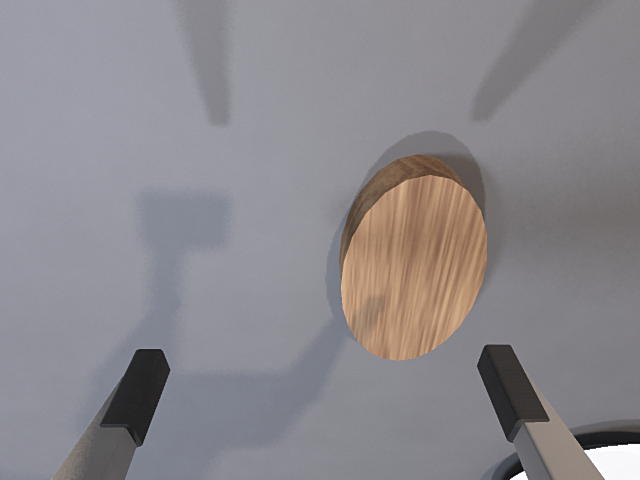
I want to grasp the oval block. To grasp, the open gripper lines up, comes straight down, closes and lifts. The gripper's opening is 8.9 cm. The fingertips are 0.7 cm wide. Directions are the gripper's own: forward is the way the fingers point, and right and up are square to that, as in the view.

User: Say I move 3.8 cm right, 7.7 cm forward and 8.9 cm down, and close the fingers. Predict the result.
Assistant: It slips out as the fingers close.

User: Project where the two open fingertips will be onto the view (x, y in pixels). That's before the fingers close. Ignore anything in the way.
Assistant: (312, 344) and (462, 342)

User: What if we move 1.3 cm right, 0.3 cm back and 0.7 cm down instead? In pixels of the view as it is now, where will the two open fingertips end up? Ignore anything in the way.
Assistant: (213, 384) and (521, 380)

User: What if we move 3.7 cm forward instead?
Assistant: (200, 275) and (443, 272)
